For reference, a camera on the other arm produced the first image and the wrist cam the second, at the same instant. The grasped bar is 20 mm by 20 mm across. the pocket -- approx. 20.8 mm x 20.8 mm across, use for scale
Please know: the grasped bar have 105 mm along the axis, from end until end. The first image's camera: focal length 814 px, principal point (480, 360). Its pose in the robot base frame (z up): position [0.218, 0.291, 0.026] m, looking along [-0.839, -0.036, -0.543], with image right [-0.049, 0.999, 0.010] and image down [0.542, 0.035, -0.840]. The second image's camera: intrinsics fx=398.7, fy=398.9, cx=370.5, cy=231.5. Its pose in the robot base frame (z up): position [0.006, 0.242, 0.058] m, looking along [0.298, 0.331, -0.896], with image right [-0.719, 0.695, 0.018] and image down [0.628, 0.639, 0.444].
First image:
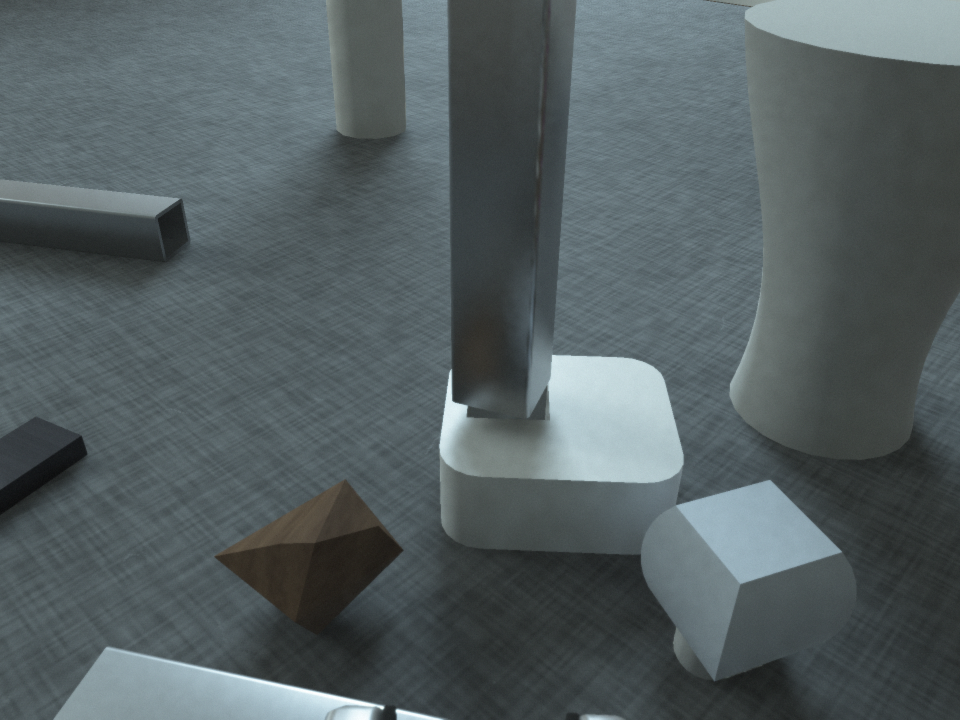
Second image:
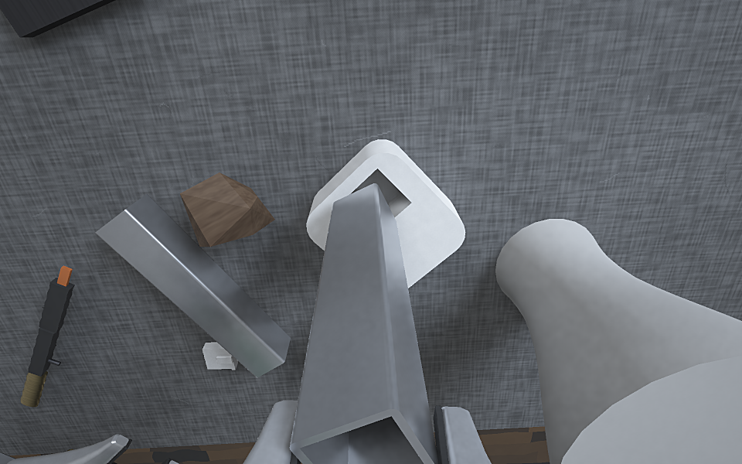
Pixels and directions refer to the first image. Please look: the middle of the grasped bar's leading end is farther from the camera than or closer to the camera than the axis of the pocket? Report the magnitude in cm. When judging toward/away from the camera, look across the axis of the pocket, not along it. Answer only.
0.53 cm closer
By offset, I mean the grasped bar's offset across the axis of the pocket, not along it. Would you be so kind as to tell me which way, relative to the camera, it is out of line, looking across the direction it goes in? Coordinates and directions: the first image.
Toward the camera
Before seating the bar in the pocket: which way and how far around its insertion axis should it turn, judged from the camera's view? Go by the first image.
counterclockwise 18°
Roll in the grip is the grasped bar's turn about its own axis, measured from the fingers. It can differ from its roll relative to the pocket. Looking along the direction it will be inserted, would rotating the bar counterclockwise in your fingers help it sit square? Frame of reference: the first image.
No
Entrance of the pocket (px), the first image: (508, 394)
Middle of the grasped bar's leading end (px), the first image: (502, 388)
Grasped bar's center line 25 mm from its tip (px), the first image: (504, 300)
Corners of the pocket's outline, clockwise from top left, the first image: (470, 371), (547, 373), (550, 420), (466, 417)
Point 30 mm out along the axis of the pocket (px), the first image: (512, 292)
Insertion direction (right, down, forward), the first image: [-0.01, 0.84, 0.54]
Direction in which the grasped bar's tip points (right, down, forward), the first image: [-0.01, 0.84, 0.54]
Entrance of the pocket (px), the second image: (376, 202)
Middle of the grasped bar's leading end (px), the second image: (364, 213)
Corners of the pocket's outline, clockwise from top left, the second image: (341, 202), (377, 168), (411, 202), (376, 233)
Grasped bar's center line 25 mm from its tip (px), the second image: (365, 242)
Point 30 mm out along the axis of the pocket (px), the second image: (379, 234)
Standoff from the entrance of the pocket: 0.56 cm
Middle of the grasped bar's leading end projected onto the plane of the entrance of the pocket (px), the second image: (364, 207)
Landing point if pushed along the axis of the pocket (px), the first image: (501, 406)
